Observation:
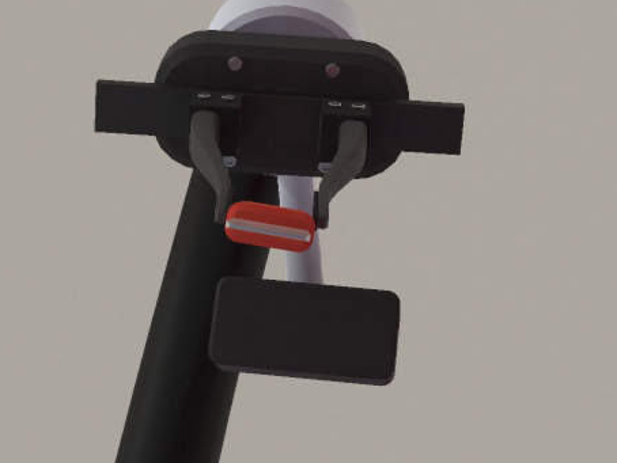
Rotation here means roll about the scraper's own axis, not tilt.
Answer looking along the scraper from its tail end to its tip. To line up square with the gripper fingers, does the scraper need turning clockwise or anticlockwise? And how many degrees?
6° clockwise

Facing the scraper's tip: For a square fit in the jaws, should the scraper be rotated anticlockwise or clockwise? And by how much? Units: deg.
6° anticlockwise

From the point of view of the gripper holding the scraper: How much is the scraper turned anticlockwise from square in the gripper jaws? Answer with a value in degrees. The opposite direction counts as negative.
6
